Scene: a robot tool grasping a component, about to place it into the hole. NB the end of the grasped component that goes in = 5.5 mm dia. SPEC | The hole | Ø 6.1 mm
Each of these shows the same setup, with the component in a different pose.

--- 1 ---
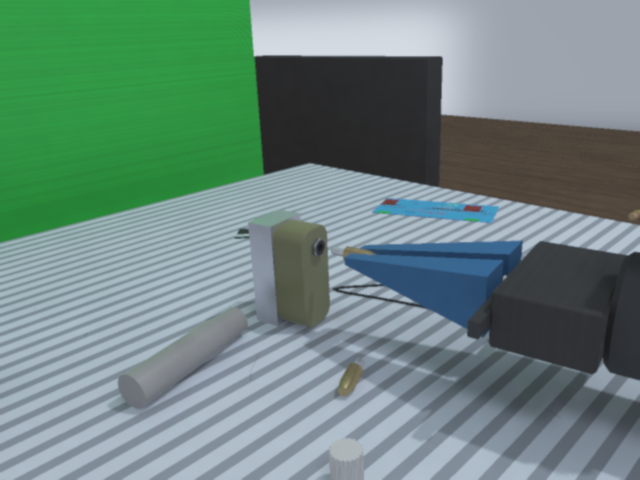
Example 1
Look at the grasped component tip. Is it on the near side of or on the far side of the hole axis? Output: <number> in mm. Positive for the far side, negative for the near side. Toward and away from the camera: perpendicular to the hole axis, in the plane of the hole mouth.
0.0
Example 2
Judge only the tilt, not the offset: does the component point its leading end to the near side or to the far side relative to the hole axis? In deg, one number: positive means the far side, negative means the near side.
0.0
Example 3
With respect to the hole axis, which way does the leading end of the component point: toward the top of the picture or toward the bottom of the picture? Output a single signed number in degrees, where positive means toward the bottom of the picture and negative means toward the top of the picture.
0.0

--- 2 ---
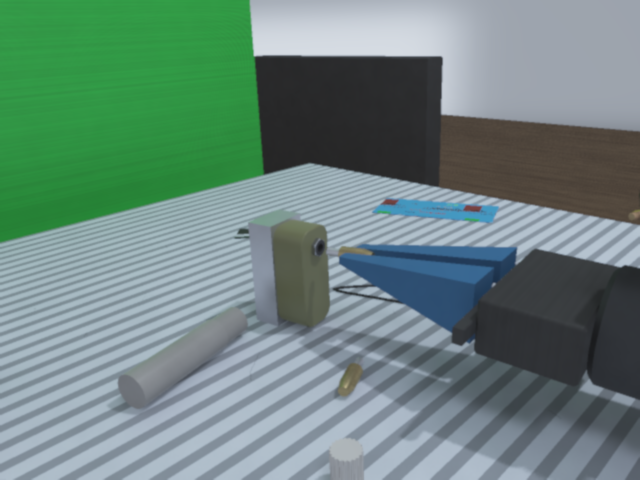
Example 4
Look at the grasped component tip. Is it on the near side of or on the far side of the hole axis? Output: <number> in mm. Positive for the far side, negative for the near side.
-0.5
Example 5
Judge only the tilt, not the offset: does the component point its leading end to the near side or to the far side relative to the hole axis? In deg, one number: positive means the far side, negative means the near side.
-2.1
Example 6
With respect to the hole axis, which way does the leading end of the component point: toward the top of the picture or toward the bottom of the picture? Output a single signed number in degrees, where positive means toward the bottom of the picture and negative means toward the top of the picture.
3.8

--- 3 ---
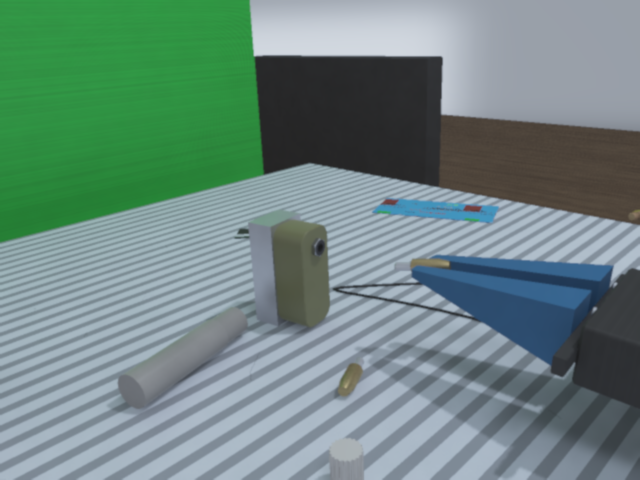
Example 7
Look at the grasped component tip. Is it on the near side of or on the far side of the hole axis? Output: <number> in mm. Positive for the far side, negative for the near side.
0.8
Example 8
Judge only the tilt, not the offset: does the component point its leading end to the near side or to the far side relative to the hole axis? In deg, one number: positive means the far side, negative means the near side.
-9.5
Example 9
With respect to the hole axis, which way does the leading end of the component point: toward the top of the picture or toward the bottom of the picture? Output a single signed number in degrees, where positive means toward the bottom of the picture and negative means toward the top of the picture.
12.1

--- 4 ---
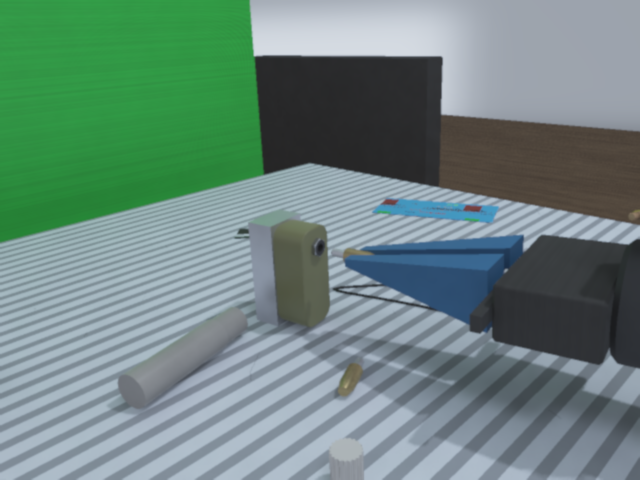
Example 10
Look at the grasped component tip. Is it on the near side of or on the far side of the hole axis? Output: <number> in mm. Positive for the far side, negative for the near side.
-2.5
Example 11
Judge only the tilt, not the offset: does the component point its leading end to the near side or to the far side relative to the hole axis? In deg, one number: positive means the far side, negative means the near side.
0.0
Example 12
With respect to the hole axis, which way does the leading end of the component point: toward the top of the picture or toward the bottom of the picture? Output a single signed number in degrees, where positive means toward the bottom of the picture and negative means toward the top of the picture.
0.0

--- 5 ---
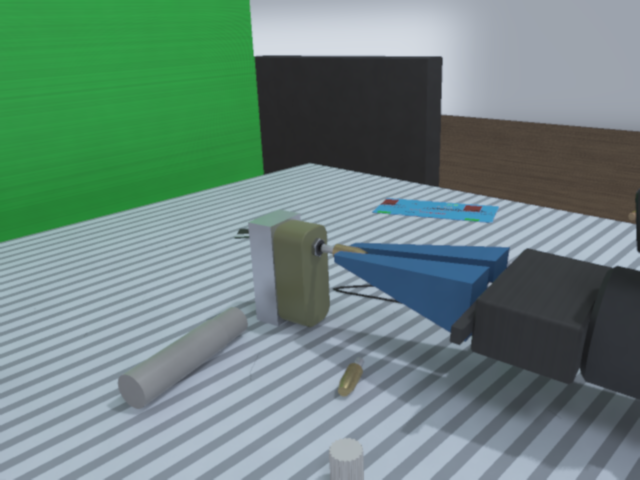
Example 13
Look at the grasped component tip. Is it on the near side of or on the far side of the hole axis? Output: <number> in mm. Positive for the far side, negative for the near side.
-0.1
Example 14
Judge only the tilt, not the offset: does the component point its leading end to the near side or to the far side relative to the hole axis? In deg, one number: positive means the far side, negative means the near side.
-0.1
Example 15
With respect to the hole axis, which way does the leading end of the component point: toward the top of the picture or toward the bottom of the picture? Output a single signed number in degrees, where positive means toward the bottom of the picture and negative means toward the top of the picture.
0.1
